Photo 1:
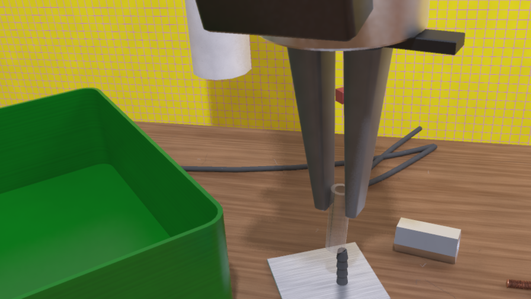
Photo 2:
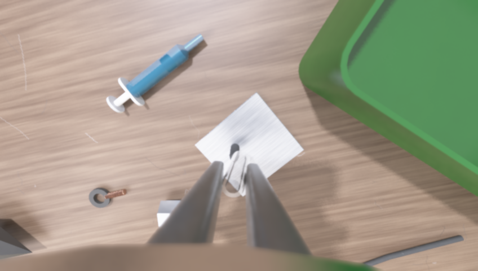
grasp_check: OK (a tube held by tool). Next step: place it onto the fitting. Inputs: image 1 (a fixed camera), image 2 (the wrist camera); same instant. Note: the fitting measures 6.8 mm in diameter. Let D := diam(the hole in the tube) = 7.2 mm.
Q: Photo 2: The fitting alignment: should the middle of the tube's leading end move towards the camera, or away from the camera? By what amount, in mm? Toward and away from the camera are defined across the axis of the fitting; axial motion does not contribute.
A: 0 mm
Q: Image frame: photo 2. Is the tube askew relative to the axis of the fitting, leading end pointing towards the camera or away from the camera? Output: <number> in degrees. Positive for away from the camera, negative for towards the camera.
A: 0.0
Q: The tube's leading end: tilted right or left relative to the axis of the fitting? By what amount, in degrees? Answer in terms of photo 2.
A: 5.3 degrees right
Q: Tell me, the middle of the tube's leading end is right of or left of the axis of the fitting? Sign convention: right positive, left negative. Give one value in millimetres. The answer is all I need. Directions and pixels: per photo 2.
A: 4
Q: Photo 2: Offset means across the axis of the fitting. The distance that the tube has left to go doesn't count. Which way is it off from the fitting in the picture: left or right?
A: Right
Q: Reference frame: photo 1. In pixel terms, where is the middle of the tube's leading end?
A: (335, 247)
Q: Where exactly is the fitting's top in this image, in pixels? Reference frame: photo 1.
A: (342, 250)
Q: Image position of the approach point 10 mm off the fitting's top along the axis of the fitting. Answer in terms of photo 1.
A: (342, 236)
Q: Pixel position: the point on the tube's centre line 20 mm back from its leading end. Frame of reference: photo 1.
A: (338, 219)
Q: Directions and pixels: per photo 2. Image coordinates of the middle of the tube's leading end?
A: (240, 159)
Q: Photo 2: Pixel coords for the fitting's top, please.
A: (234, 158)
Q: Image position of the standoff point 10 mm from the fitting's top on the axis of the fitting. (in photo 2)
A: (233, 163)
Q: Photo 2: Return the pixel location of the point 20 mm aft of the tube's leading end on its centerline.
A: (237, 170)
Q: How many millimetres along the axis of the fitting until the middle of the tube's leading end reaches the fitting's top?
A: 1 mm
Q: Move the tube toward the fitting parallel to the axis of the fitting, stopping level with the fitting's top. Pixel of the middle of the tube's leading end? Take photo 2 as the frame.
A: (240, 158)
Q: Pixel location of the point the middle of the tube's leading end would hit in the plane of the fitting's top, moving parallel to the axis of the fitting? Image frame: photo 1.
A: (335, 248)
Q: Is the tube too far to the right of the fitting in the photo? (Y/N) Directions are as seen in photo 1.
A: N
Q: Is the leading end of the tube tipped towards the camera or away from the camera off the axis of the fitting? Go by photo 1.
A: away
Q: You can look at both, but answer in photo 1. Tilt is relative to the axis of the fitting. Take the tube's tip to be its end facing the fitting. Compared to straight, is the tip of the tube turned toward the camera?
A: No
